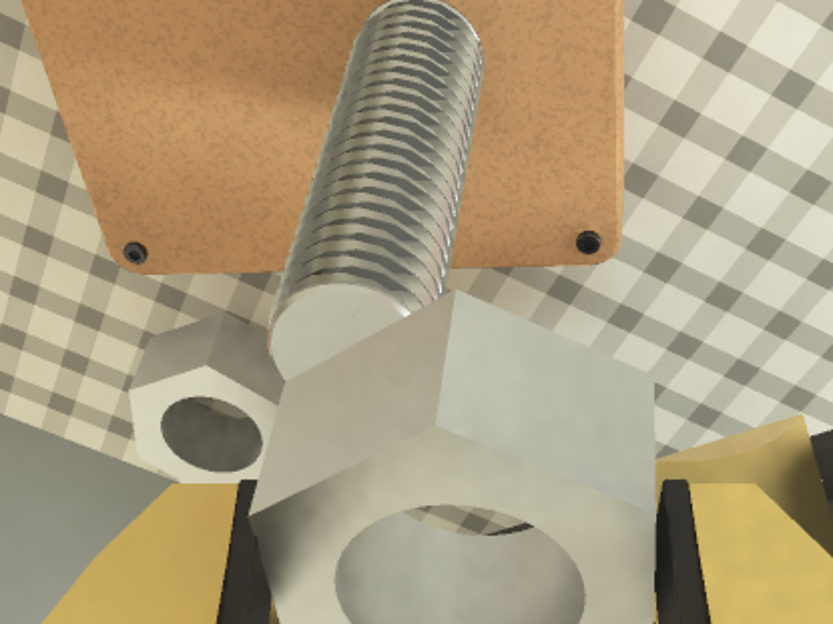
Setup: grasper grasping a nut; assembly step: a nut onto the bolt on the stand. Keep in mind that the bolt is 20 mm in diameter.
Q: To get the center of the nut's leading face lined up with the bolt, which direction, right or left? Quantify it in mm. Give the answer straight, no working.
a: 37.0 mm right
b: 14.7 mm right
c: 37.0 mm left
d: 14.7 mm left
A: d
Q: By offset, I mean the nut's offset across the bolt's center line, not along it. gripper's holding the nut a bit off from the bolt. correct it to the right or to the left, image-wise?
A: to the left
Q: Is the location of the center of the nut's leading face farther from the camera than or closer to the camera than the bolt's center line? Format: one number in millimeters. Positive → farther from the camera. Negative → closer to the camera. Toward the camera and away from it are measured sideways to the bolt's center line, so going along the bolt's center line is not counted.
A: -17.9
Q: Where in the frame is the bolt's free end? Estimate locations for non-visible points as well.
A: x=348, y=354
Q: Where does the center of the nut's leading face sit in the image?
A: x=475, y=456
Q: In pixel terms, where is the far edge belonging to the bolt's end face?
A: x=340, y=411
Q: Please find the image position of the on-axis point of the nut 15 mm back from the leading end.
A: x=461, y=577
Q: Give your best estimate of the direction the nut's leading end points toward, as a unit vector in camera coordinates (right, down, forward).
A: [0.09, -0.75, 0.66]
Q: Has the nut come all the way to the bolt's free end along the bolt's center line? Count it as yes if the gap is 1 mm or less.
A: no
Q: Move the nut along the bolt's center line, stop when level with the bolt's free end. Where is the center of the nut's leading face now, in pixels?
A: x=502, y=254
